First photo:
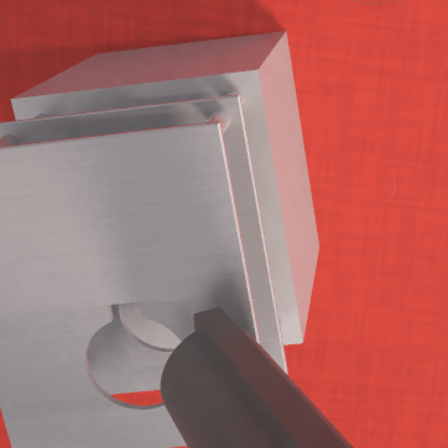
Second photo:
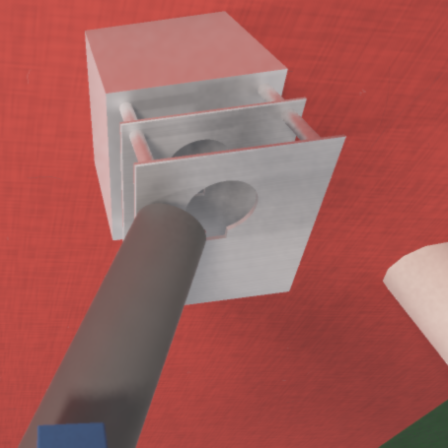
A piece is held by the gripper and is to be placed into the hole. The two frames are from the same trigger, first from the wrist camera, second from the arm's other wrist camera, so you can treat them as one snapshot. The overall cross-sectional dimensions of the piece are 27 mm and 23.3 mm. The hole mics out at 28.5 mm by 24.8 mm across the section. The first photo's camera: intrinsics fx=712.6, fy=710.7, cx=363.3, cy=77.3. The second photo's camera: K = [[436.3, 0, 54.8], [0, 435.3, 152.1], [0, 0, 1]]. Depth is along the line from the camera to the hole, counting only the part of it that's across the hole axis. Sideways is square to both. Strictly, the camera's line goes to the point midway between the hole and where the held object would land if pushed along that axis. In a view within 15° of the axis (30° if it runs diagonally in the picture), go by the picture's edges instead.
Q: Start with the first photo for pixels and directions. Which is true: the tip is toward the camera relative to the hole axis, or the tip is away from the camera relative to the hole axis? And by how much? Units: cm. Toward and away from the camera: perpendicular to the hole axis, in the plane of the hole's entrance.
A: toward, 1.01 cm
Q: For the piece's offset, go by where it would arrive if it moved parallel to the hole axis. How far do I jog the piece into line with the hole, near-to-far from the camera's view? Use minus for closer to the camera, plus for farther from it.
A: +10.1 mm
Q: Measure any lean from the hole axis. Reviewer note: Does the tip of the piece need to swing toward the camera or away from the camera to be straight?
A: The tip needs to swing 19° toward the camera.
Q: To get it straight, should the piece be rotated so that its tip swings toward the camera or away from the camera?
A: Toward the camera
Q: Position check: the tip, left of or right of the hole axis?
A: right
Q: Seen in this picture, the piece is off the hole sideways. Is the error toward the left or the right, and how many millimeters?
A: Toward the right, 16.5 mm
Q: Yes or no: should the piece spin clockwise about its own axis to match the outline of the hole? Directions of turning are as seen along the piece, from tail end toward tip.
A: no
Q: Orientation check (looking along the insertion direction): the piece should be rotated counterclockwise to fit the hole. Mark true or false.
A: True
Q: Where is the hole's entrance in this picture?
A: (137, 364)
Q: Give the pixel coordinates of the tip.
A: (212, 373)
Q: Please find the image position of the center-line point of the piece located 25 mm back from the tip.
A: (255, 433)
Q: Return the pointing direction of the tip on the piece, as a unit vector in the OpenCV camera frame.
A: [-0.52, -0.12, 0.85]
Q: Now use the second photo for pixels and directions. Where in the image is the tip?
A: (169, 229)
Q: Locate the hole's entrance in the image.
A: (221, 208)
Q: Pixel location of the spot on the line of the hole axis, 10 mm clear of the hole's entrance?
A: (232, 230)
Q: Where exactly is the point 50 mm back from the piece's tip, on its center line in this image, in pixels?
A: (110, 370)
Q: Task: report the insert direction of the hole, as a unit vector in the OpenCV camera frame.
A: [-0.07, -0.61, 0.79]
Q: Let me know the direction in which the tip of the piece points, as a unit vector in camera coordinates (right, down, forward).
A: [0.47, -0.60, 0.65]
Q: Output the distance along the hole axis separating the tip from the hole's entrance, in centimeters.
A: 0.65 cm
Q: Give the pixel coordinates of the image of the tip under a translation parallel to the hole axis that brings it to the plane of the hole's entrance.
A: (164, 215)
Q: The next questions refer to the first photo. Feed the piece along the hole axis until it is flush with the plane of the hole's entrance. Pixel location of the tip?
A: (218, 356)
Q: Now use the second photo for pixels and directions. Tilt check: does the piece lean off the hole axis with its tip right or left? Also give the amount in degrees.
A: right, 31°
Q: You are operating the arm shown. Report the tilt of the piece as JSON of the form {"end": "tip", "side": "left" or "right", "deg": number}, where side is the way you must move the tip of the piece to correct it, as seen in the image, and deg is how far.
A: {"end": "tip", "side": "left", "deg": 31}
